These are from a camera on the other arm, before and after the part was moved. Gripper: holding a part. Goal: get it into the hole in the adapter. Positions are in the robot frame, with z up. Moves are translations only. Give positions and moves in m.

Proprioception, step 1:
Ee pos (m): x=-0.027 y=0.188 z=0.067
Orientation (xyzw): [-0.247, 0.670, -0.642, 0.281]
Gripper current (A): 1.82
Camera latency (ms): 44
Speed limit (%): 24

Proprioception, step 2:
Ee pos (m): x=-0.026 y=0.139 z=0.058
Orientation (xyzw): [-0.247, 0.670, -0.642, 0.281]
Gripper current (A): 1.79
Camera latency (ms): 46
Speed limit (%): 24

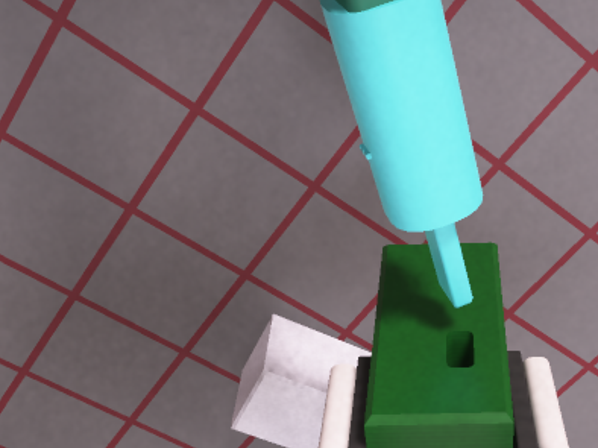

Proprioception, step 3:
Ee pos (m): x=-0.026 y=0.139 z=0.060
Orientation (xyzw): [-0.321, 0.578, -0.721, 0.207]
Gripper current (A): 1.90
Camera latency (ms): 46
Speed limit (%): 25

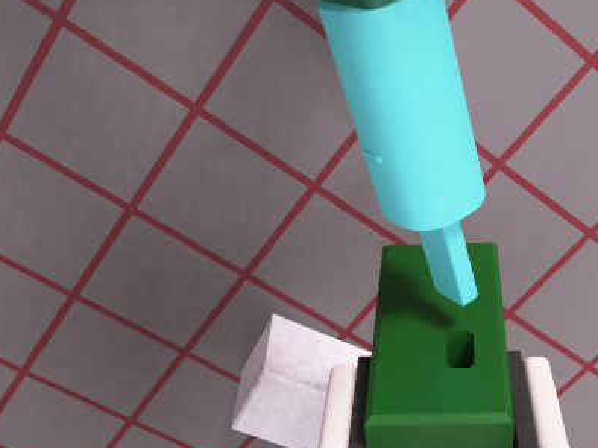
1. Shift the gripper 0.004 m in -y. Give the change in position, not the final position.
x=0.000 y=-0.004 z=0.000

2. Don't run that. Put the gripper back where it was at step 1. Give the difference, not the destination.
x=-0.001 y=0.049 z=0.007
